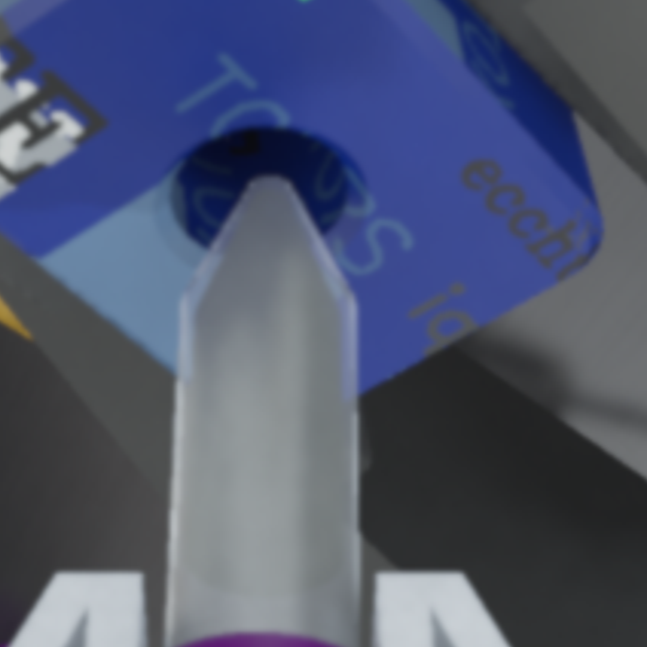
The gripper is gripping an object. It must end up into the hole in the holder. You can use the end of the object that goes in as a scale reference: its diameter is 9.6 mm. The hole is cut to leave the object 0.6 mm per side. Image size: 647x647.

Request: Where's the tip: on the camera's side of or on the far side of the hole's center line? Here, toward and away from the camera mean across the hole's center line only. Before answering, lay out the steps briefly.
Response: Tip at [270, 190], hole at [261, 206]
Gap along the axis ≈ 1.9 mm
Pushed straight in, it lands at [267, 167]
Its miss has a component of 37.4 px towards the camera
Scale that way ≈ 12.56 px/mm
Offset = 37.4 / 12.56 = 3.0 mm
=> Camera's side

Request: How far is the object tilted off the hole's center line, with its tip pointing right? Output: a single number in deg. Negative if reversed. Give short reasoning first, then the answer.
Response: Tip at [270, 190]
20 mm back along its center line: [265, 480]
If it were straight, that would be at [301, 451]
The difference has a component of 39.4 px left
At about 19.29 px/mm, that's 39.4 / 19.29 = 2.0 mm
Its tail end leans asin(2.0 / 20) = 6° that way, so its tip points right
=> +6

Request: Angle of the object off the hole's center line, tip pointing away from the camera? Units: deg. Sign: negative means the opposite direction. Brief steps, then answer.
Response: Tip at [270, 190]
20 mm back along its center line: [265, 480]
If it were straight, that would be at [301, 451]
The difference has a component of 27.6 px away from the camera
At about 12.48 px/mm, that's 27.6 / 12.48 = 2.2 mm
Its tail end leans asin(2.2 / 20) = 6° that way, so its tip points towards the camera
=> -6
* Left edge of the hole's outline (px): [171, 216]
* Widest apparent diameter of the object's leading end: 41 px
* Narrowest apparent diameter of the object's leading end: 27 px
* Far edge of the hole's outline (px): [268, 270]
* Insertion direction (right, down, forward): [-0.08, -0.72, 0.69]
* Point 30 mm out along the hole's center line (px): [307, 614]
